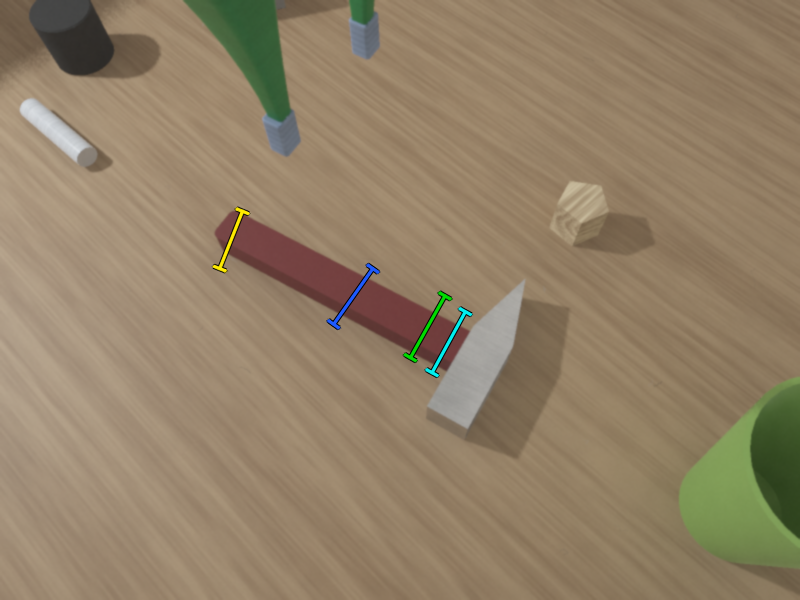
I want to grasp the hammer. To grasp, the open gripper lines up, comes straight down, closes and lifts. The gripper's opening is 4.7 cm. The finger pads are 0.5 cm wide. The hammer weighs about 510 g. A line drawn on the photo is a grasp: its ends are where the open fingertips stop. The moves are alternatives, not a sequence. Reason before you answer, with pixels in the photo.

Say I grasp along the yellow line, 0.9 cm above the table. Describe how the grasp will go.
Open fingertips: (219, 268) and (242, 211)
Way in: clear.
The fingers overlap it by 1.1 cm from their tips.
Width at the pads: 2.5 cm
Once gripped, the pads press on it about 10° from head-on.
Weight: about 510 g
Center of mass: (462, 357), 18.1 cm horizontally from the middle of where it's gripped
That's more twist than the pads can resist.
Answer: It swings in the fingers, since they grip too far from its center of mass.

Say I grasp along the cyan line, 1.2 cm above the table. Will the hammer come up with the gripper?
Open fingertips: (432, 372) and (465, 311)
Way in: clear.
The fingers overlap it by 0.8 cm from their tips.
Width at the pads: 2.3 cm
Once gripped, the pads press on it head-on.
Weight: about 510 g
Center of mass: (462, 357), 1.4 cm horizontally from the middle of where it's gripped
The pads can hold that.
Answer: Yes
